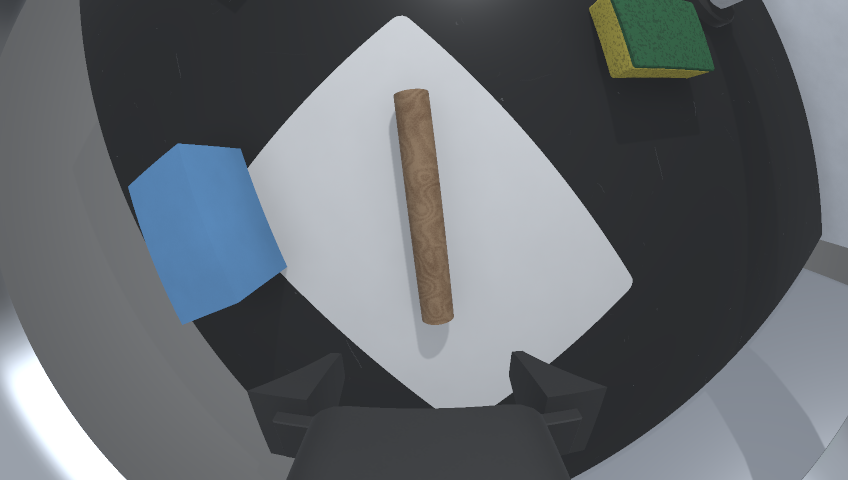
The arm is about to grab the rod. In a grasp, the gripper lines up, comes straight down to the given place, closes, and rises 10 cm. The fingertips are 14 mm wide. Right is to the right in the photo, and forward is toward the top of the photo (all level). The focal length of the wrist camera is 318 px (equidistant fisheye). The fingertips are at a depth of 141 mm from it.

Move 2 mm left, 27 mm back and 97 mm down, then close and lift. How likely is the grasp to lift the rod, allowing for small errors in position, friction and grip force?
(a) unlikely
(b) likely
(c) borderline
c
